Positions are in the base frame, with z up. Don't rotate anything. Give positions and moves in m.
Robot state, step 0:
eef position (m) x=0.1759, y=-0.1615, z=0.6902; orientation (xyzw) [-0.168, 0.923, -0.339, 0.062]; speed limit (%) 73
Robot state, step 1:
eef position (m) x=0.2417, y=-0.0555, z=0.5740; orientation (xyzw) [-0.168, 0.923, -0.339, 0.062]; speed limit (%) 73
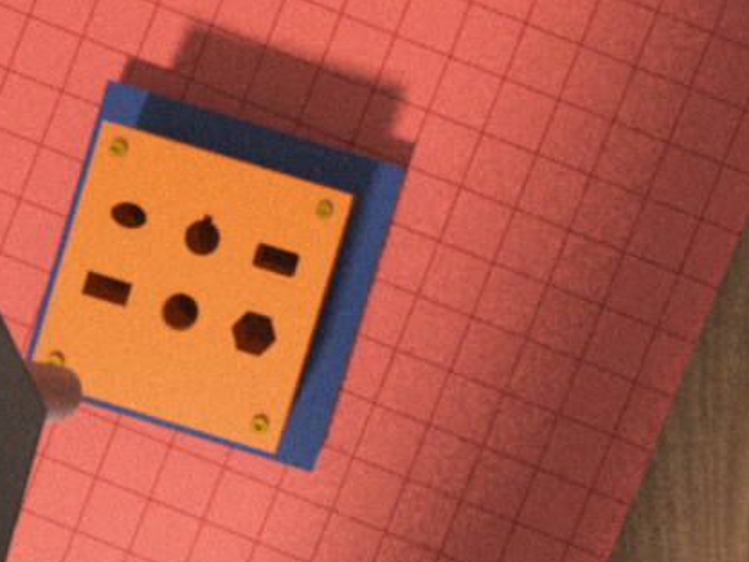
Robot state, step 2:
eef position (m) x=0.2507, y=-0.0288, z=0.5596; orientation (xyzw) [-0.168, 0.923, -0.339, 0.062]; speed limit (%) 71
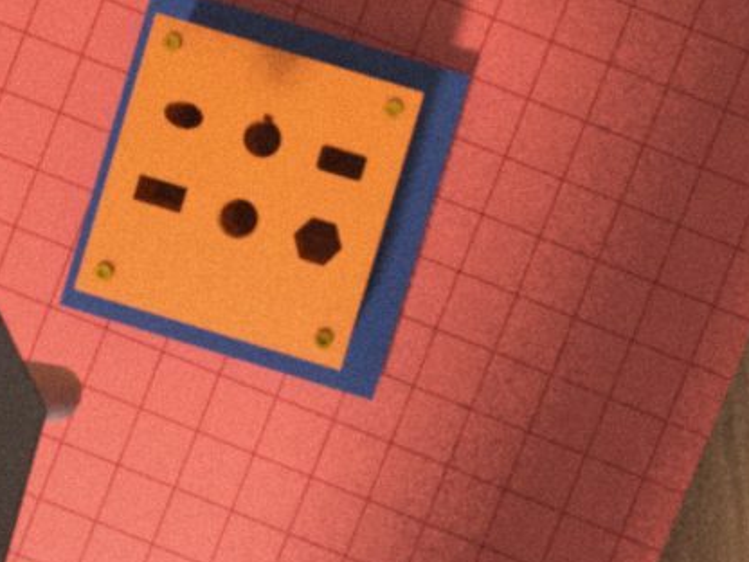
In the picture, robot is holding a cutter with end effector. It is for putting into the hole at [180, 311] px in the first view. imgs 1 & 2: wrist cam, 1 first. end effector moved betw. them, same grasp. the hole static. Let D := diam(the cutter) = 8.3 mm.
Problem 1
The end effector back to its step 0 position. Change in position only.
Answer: x=-0.0748, y=-0.1327, z=0.1306
